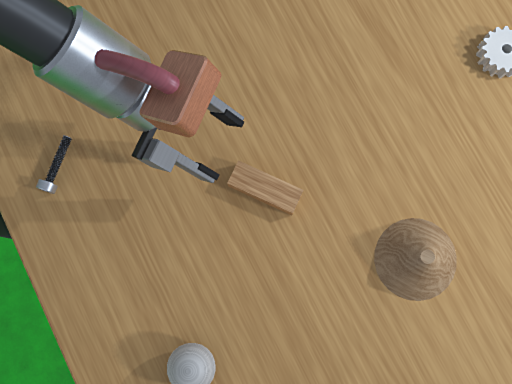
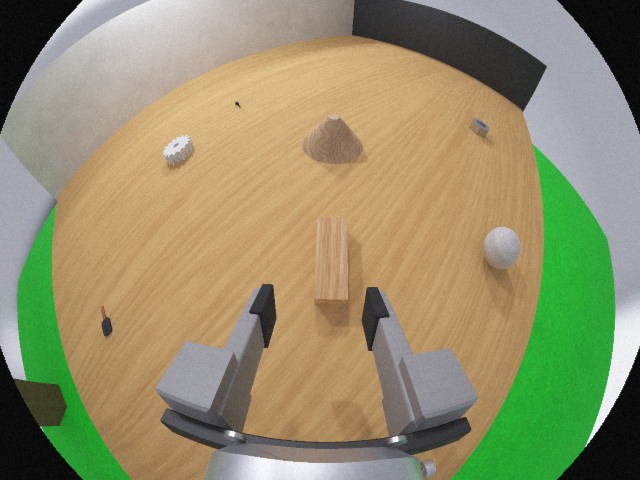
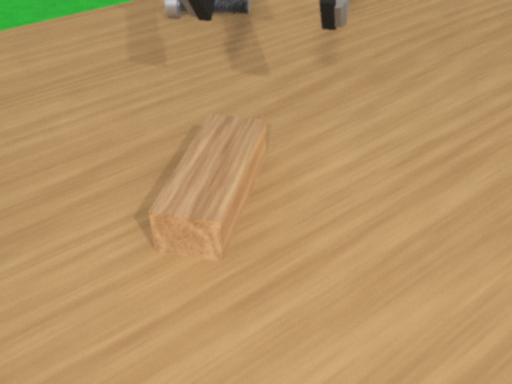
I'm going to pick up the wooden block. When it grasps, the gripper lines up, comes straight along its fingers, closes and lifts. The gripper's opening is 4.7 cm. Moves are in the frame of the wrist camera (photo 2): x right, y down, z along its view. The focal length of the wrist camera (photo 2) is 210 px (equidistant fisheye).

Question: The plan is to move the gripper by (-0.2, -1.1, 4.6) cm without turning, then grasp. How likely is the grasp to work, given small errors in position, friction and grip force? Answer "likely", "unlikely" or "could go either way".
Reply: could go either way
